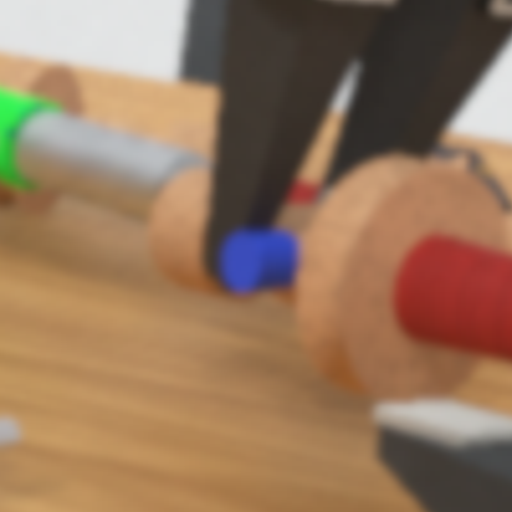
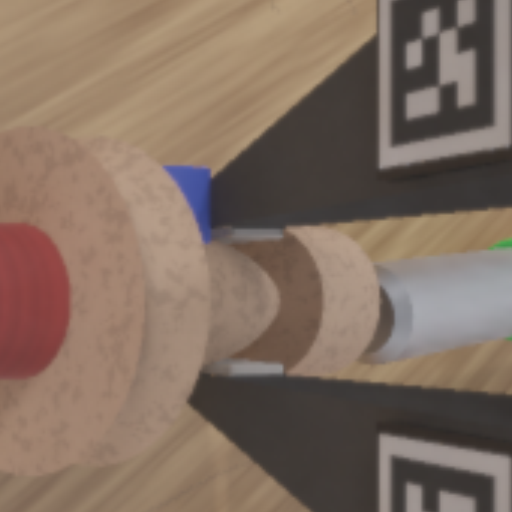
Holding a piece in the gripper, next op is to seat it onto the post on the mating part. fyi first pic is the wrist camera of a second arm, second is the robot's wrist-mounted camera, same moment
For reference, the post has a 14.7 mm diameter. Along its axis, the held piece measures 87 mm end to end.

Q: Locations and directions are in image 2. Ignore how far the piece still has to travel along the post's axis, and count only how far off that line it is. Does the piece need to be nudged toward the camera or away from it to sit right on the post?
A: Toward it
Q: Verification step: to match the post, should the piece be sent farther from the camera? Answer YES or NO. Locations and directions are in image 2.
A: NO
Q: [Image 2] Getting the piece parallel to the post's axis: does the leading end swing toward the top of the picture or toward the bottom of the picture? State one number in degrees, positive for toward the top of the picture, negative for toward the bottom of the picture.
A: +5
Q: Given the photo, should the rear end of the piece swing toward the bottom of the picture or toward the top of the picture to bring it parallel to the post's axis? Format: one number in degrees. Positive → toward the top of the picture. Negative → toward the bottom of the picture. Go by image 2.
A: -5
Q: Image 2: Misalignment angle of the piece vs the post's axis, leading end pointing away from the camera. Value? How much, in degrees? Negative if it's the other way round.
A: +5
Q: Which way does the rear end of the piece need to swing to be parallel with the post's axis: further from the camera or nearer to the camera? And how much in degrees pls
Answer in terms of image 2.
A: further, 5°
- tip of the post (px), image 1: x=193, y=195
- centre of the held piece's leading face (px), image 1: x=195, y=227
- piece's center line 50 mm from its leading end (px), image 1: x=402, y=280
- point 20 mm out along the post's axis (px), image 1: x=275, y=220
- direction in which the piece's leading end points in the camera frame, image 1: [-0.67, -0.13, 0.73]
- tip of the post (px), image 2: x=361, y=315
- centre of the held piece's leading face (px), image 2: x=316, y=301
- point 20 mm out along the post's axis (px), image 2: x=270, y=330
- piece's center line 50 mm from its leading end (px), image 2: x=59, y=301
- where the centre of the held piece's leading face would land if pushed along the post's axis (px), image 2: x=333, y=298
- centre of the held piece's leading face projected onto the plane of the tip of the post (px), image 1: x=180, y=221
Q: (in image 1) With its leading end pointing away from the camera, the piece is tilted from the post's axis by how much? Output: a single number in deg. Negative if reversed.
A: +6
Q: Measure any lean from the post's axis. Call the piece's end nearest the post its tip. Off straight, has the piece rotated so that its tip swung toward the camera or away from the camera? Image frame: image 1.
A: Away from the camera
